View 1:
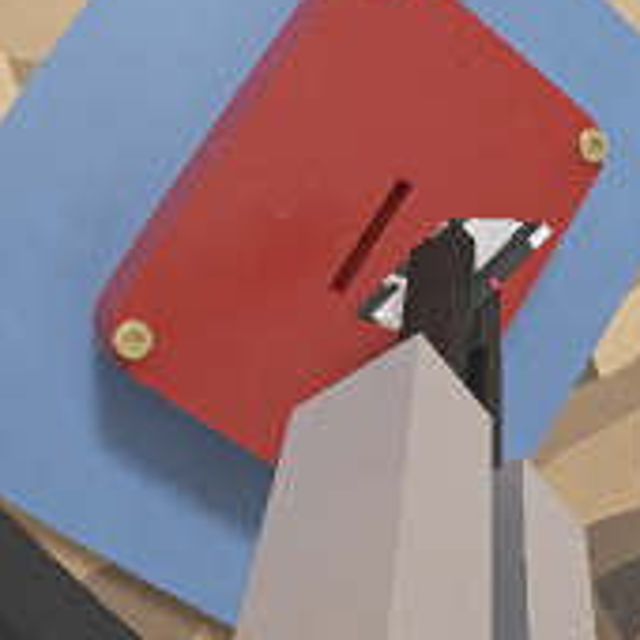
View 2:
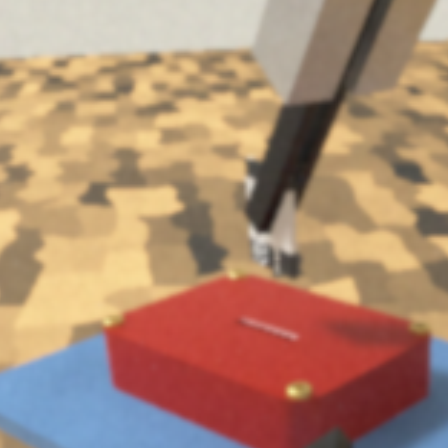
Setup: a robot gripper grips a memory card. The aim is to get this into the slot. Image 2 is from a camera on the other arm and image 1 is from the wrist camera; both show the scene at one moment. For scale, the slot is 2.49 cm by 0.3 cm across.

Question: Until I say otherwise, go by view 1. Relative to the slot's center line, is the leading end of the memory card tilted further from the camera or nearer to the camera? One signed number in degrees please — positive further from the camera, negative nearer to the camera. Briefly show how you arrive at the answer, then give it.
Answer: Leading end at (405, 267)
30 mm back along its center line: (489, 280)
If it were straight, that would be at (489, 280)
The difference has a component of 0.0 px further from the camera
At about 5.85 px/mm, that's 0.0 / 5.85 = 0.0 mm
Its back end leans asin(0.0 / 30) = 0° that way
Answer: 0
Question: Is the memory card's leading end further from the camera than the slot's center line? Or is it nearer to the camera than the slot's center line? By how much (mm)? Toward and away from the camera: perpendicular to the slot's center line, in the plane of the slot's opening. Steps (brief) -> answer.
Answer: View 1: leading end at (405, 267), slot at (372, 236)
View 2: leading end at (274, 269), slot at (265, 329)
Let g be the gap along the axis, d the offset away from view 1's camera, and s the offset downward in view 1
s ≈ 4.8 mm
In view 1 it looks 6.2 mm out along the axis: 0.39 g + 0.92 d - 0.03 s = 6.2
In view 2 it looks 18.2 mm out along the axis: 0.92 g + 0.36 d - 0.12 s = 18.2
Solving: g = 21.2 mm, d = -2.1 mm
Answer: nearer, 2.1 mm
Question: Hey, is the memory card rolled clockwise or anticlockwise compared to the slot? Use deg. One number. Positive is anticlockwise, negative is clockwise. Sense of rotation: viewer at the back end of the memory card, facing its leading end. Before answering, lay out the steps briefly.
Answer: Across its leading end, its midline runs from (357, 315) to (452, 221)
Matched to the slot, that would run from (368, 326) to (441, 210)
So it's rolled about 14° clockwise
Answer: -14
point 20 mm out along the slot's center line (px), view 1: (417, 241)
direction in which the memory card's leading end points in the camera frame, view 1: [-0.45, -0.05, 0.89]
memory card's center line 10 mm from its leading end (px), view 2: (272, 237)
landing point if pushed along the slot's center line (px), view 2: (277, 332)
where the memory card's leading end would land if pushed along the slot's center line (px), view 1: (358, 260)
